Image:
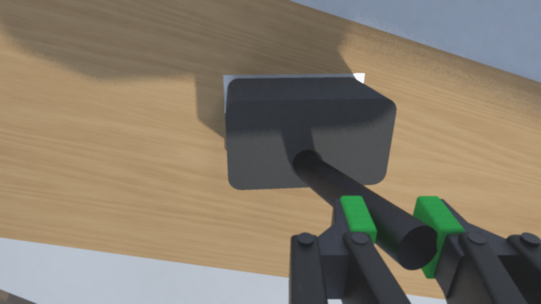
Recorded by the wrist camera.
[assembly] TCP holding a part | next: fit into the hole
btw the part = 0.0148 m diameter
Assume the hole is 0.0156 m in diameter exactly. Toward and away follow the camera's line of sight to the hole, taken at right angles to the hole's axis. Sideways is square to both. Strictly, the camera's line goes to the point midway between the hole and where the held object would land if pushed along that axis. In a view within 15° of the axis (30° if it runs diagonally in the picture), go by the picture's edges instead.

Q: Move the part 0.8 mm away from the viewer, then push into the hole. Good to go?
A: Not yet. Swing the part's tail end 14° to the left and 3° away from the viewer, pivoting on its tip. Then make that move, and push it straight in.

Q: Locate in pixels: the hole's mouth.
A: (307, 163)

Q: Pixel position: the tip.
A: (310, 169)

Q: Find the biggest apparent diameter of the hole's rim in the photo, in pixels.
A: 29 px

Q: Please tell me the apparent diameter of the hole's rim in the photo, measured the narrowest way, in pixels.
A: 25 px

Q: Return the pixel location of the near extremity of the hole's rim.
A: (301, 152)

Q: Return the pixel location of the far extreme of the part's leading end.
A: (316, 181)

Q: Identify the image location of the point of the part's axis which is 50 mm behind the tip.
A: (363, 208)

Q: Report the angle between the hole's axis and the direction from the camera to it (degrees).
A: 28°

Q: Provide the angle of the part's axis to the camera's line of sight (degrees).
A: 30°

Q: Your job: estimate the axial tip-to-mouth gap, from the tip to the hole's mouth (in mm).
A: 9.1 mm

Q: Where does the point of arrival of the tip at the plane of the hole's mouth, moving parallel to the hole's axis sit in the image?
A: (307, 162)

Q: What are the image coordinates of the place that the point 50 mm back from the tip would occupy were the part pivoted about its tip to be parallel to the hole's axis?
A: (337, 227)
